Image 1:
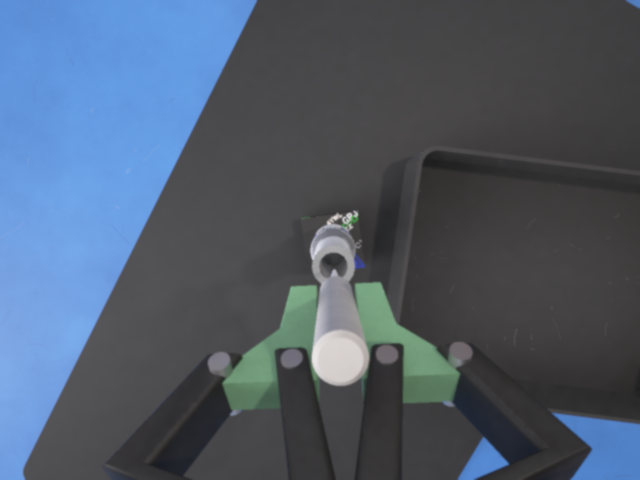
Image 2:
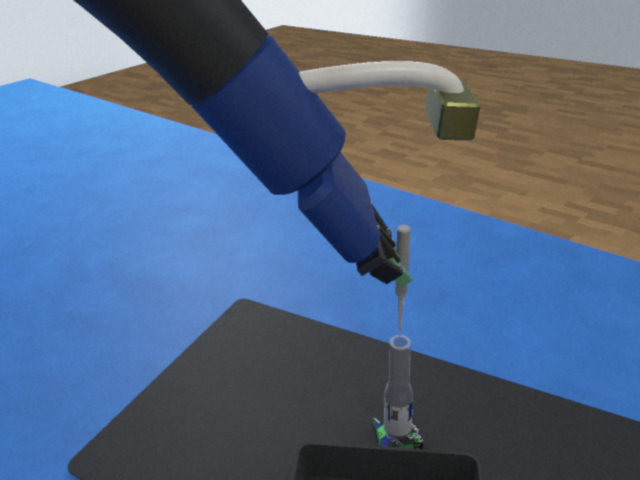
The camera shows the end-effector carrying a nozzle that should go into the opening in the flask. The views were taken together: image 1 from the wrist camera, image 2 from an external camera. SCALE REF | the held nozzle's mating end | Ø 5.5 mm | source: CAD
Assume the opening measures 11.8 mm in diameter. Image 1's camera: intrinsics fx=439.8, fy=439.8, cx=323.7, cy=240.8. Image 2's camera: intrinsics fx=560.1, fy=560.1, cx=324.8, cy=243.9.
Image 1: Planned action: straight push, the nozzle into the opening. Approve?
Yes. It's lined up and straight, so slide it straight in.

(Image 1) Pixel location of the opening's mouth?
[333, 266]

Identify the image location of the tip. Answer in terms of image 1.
[334, 270]

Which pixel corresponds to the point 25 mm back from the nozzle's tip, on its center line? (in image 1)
[335, 281]

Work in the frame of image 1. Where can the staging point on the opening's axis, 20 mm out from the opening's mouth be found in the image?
[333, 274]

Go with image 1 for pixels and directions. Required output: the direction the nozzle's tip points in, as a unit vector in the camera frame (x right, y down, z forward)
[0.01, -0.08, 1.00]

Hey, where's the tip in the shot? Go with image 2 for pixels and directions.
[399, 335]

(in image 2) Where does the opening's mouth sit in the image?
[400, 342]

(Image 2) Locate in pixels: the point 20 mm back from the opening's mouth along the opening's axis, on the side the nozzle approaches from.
[400, 323]

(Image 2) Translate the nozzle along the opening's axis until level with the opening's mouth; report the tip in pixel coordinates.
[399, 342]

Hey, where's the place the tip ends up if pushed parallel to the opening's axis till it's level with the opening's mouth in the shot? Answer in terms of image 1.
[334, 268]

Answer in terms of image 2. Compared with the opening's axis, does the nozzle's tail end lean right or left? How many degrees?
1° right

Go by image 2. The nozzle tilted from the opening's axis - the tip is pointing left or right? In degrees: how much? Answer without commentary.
1° left
